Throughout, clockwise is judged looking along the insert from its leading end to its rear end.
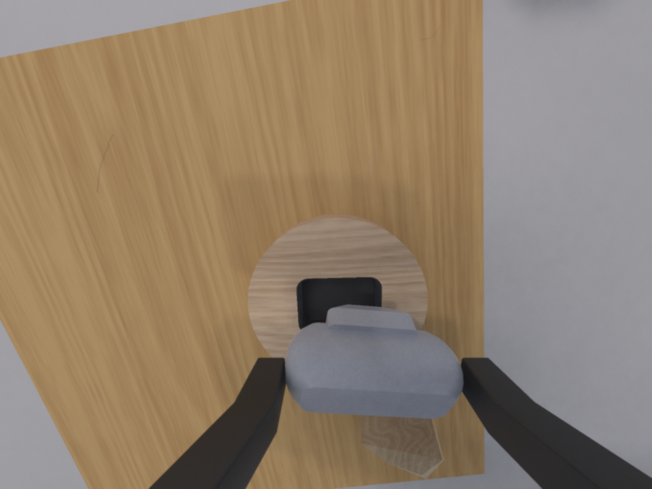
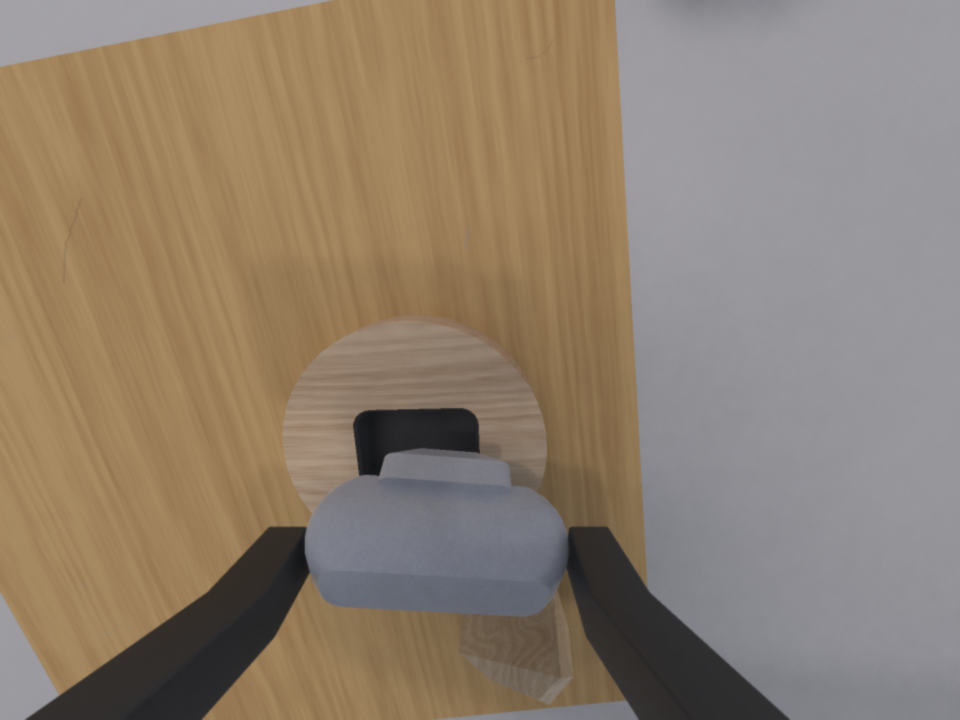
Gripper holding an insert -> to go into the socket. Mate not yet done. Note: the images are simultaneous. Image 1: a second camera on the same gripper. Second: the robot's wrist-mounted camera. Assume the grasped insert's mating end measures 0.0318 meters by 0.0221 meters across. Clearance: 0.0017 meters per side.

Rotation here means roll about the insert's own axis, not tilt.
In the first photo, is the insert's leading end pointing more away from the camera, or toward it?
Away
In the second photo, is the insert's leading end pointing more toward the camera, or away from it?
Away
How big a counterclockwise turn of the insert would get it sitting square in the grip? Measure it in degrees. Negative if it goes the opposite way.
-6
